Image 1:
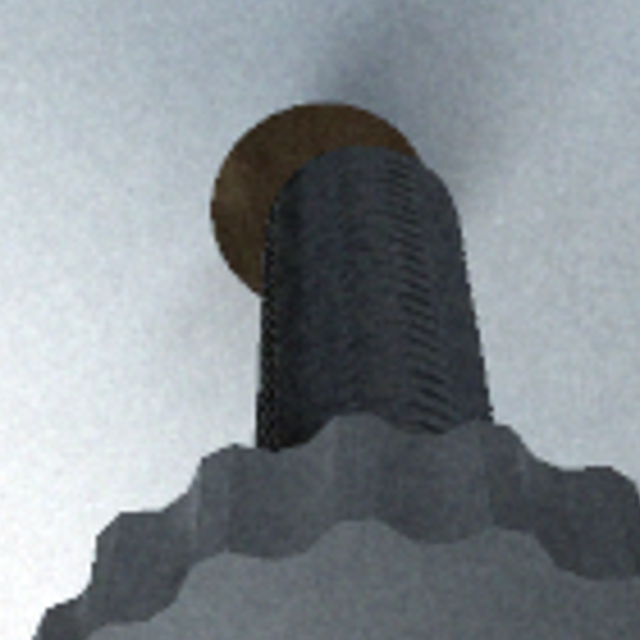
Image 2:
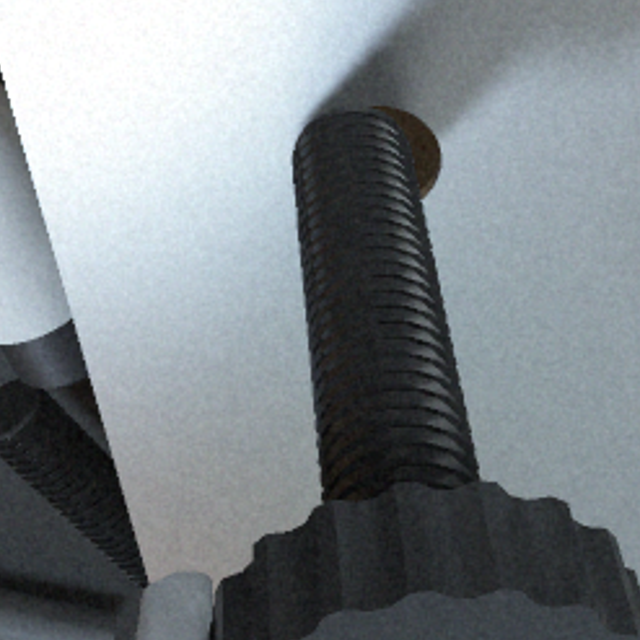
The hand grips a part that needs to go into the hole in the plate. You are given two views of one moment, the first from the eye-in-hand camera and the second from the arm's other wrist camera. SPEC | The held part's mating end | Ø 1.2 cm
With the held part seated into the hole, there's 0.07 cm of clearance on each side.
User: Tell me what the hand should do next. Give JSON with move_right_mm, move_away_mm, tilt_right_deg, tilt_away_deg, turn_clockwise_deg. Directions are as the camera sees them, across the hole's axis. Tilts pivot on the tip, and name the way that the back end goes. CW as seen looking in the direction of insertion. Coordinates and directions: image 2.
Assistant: {"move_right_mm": 2.3, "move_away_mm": 1.6, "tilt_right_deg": -4, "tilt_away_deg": 1, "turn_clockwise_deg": 0}
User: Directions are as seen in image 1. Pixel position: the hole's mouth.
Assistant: (321, 209)
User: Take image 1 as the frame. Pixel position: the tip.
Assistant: (361, 234)
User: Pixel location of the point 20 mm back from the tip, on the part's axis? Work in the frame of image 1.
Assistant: (369, 365)
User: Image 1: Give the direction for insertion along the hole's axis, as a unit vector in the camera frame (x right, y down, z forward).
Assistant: [0.00, -0.37, 0.93]
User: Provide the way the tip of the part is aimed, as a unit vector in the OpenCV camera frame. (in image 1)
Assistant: [0.06, -0.40, 0.92]
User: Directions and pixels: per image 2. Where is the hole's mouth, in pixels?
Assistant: (374, 163)
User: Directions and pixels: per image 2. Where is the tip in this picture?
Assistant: (350, 154)
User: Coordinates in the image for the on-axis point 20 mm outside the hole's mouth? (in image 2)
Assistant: (382, 294)
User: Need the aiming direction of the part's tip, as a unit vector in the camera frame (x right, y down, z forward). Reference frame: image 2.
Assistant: [-0.05, -0.69, 0.73]
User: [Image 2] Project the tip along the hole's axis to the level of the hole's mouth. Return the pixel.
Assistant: (350, 151)
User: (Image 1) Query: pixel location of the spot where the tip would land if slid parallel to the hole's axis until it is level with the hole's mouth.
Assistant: (360, 231)
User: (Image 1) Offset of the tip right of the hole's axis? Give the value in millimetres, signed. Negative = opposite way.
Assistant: 2.0
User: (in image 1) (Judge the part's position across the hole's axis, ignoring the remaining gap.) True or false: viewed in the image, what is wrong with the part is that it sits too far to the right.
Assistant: True
